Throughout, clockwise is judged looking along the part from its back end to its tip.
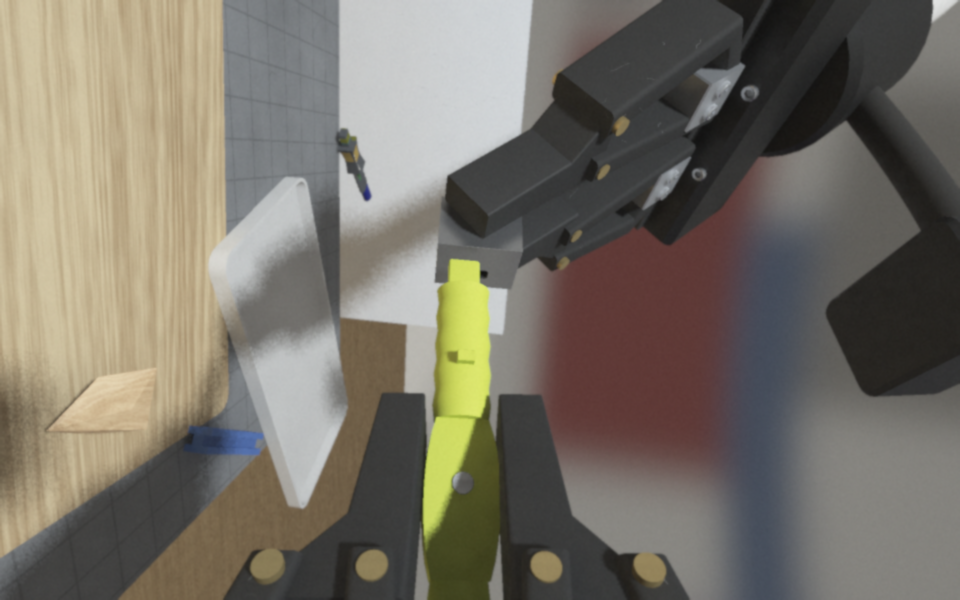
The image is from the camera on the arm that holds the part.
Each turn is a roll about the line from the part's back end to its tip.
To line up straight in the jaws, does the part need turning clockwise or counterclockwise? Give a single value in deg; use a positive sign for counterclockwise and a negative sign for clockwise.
7
